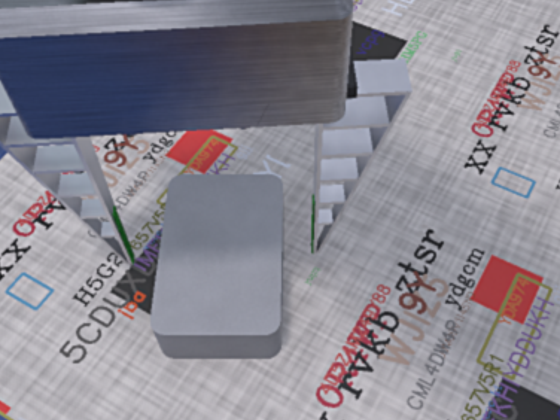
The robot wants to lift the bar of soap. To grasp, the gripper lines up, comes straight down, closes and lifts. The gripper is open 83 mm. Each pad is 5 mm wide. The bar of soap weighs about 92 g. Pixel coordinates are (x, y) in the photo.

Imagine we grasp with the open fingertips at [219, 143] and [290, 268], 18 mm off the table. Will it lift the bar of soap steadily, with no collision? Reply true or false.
false
